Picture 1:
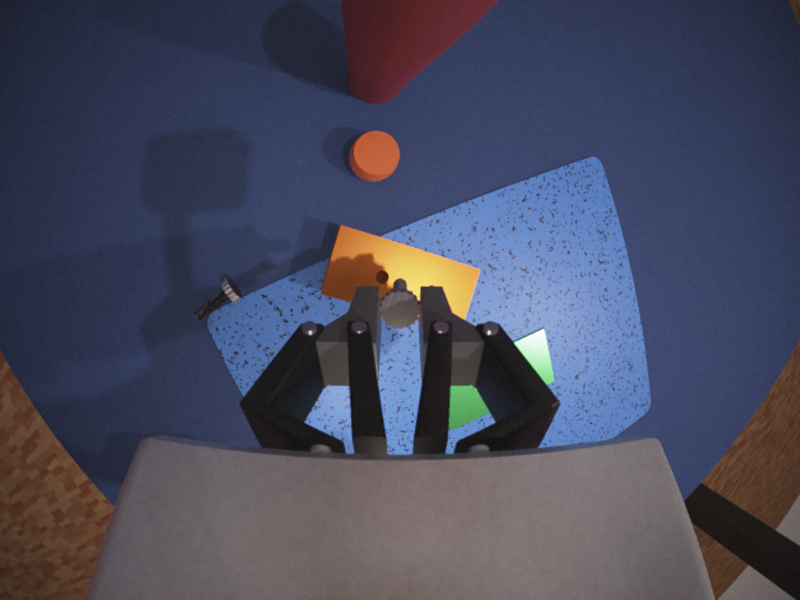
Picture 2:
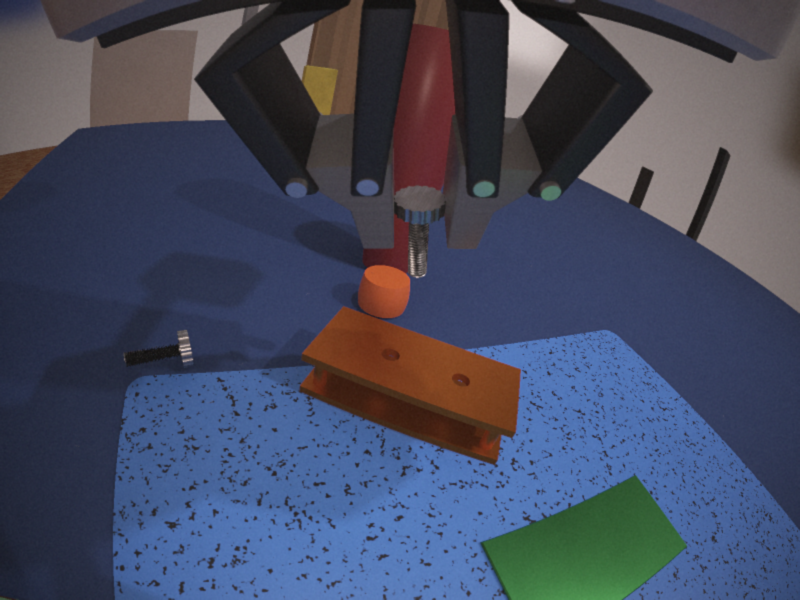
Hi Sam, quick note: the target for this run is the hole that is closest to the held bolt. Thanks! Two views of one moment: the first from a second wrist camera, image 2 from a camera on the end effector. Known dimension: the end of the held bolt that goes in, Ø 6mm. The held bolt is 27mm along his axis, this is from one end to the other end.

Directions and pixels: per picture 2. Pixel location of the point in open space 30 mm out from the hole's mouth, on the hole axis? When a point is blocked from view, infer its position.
[409, 283]
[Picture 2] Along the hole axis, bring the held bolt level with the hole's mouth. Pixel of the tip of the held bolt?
[394, 355]
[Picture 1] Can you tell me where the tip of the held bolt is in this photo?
[400, 284]
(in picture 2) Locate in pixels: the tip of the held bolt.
[417, 271]
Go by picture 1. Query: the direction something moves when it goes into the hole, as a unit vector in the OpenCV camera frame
[-0.21, -0.15, 0.97]
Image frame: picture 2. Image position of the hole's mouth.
[390, 354]
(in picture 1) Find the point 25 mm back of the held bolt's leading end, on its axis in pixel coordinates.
[400, 308]
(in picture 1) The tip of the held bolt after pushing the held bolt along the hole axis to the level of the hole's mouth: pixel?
[385, 277]
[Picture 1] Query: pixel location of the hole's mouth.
[382, 277]
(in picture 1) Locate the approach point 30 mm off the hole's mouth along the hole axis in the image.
[394, 283]
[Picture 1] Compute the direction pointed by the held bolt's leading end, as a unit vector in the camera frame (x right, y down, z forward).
[0.00, -0.38, 0.93]
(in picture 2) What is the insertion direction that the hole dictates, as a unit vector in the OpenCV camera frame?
[-0.21, 0.83, 0.51]
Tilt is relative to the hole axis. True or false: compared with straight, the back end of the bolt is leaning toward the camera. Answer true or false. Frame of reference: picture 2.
true
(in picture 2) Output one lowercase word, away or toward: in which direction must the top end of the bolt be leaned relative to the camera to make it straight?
away
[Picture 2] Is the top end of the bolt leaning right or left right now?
Left
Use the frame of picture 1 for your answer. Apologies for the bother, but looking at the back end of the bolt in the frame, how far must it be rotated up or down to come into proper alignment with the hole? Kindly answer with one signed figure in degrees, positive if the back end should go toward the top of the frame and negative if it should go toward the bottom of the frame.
+13°
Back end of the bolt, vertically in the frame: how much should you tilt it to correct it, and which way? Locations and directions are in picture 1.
13°, up
